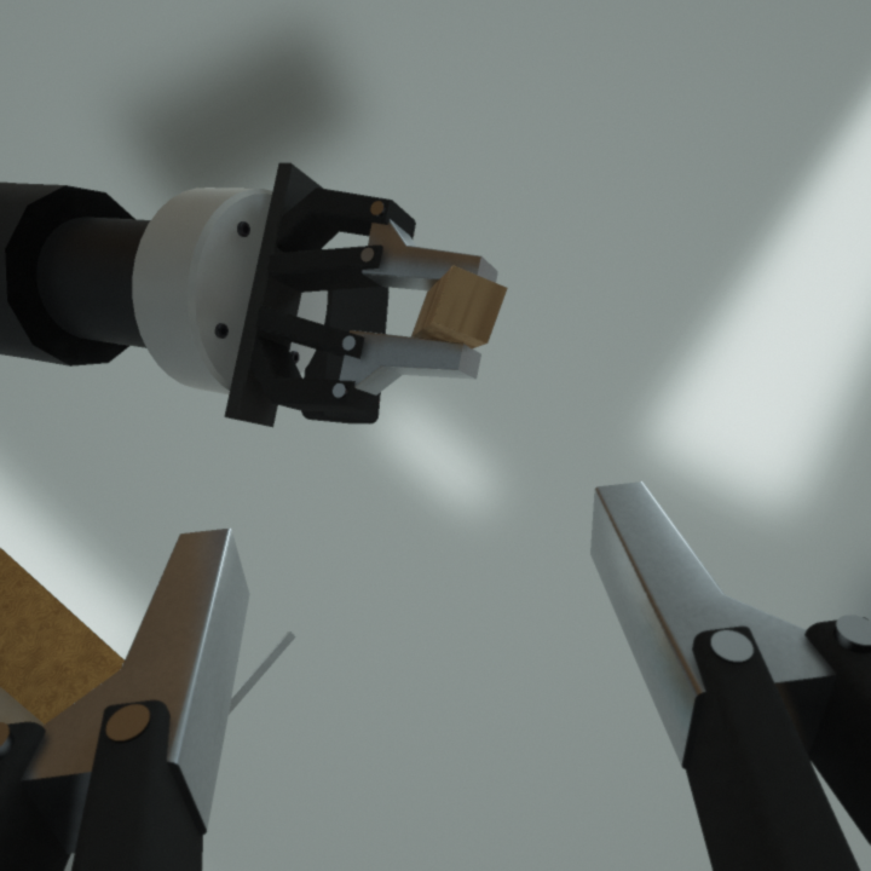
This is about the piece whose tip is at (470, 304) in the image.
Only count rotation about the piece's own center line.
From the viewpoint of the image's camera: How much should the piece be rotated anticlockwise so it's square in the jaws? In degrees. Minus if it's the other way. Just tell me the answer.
8.0
